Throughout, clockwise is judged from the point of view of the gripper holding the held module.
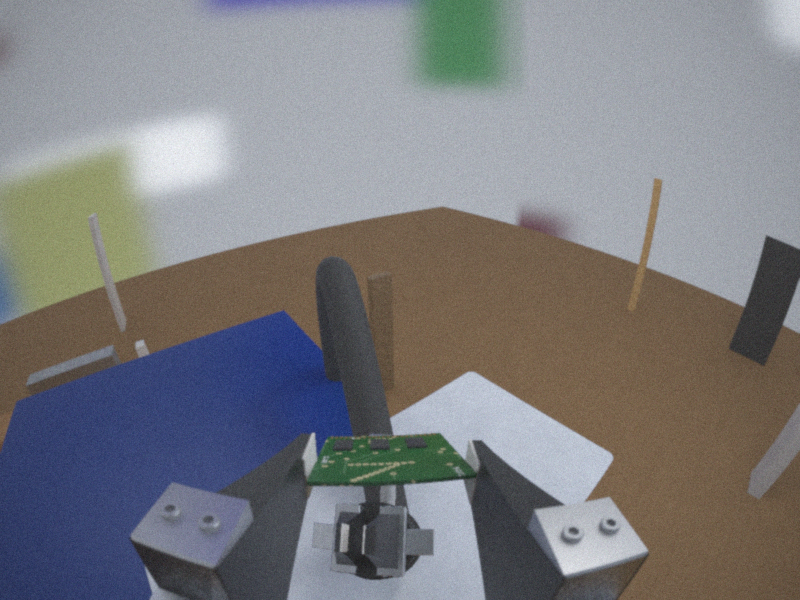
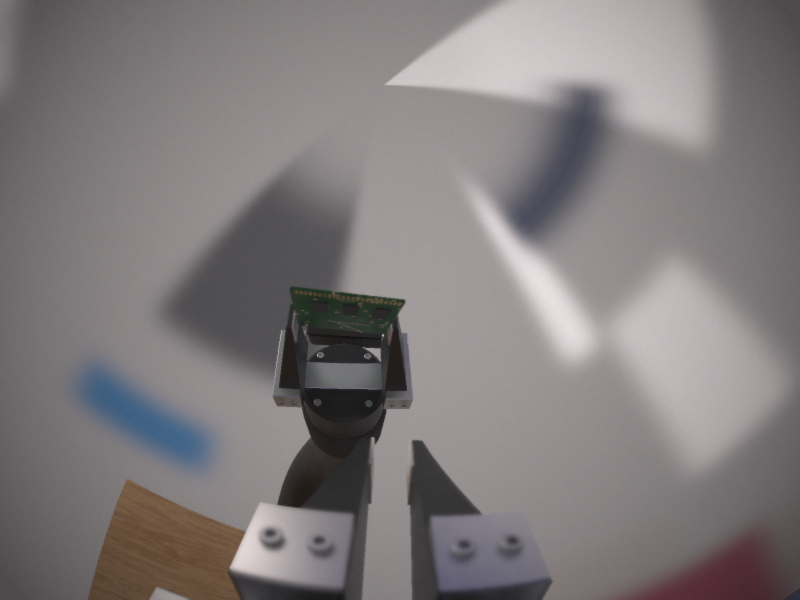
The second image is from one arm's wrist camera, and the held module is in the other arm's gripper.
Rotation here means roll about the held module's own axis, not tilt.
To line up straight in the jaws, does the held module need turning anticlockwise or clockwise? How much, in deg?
3.9 degrees clockwise
